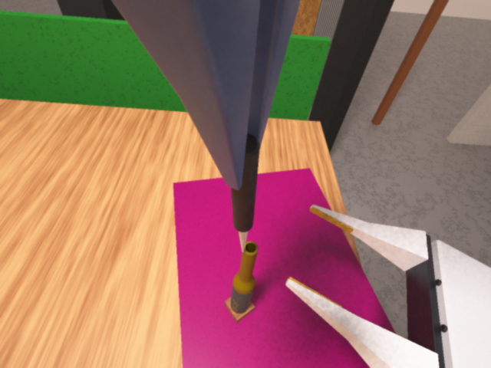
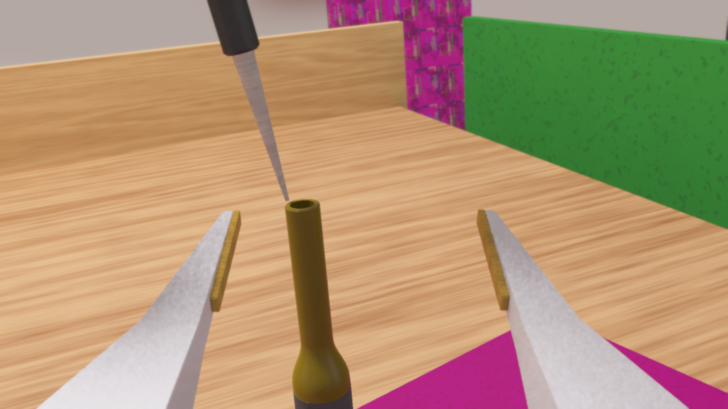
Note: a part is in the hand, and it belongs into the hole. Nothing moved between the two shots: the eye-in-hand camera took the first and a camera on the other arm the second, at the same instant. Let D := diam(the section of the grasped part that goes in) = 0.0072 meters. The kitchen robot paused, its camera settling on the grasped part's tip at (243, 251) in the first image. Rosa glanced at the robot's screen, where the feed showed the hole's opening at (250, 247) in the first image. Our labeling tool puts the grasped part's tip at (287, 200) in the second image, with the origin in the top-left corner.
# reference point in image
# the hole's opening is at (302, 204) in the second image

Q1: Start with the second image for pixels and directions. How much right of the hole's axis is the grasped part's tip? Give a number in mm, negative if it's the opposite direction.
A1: -4.7
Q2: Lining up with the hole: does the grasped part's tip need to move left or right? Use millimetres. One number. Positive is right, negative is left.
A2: 4.7
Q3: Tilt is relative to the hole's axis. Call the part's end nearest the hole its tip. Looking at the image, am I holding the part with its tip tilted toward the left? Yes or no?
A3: No
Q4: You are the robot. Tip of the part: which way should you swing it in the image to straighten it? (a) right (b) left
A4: b
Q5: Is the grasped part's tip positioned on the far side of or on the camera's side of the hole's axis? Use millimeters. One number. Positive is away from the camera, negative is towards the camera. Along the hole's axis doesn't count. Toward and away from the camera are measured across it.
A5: 4.7
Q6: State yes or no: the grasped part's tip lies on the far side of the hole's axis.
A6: yes
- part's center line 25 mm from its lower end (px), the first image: (243, 239)
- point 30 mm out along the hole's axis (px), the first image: (254, 226)
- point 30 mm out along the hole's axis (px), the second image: (292, 115)
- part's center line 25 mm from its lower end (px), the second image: (266, 130)
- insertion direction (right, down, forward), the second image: [0.07, 0.94, 0.34]
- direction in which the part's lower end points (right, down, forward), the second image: [0.24, 0.91, 0.33]
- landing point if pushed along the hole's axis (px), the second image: (287, 201)
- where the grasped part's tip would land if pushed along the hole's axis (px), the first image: (242, 251)
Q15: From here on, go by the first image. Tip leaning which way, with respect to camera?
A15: Away from the camera.
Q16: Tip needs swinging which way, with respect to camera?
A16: Toward the camera.
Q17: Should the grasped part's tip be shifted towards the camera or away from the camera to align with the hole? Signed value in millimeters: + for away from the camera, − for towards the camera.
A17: 4.1
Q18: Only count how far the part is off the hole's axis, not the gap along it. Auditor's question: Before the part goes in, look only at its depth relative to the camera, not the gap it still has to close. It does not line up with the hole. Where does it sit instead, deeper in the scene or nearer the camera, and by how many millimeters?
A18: Nearer the camera, 4.1 mm
